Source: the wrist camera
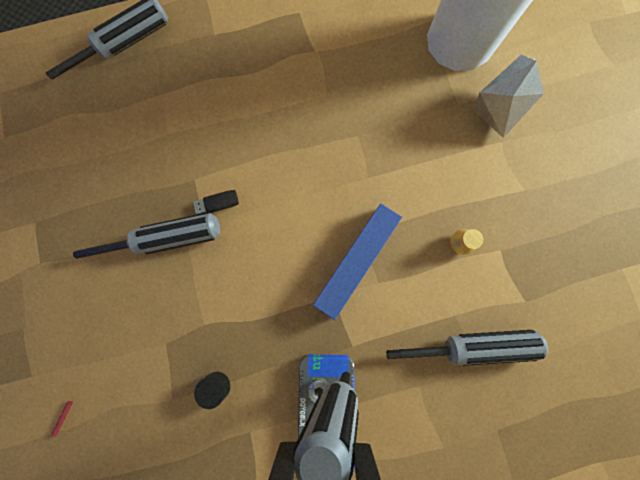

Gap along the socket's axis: 2.4 mm
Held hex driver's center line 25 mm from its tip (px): (343, 386)

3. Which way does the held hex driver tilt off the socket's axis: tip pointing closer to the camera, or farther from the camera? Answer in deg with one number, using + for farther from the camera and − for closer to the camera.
1
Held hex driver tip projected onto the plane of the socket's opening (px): (345, 374)
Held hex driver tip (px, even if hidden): (346, 375)
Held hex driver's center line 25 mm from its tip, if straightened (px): (348, 386)
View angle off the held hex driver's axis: 16°
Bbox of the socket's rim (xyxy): [314, 387, 323, 397]

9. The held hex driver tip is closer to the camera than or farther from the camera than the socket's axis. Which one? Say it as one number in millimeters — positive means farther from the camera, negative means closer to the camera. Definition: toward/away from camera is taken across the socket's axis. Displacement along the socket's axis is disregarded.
-11.4

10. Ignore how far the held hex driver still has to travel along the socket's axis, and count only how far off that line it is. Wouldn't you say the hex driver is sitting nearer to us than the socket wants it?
Yes

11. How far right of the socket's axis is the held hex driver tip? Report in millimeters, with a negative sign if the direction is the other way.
21.1

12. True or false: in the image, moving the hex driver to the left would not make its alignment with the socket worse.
True
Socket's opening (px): (318, 392)
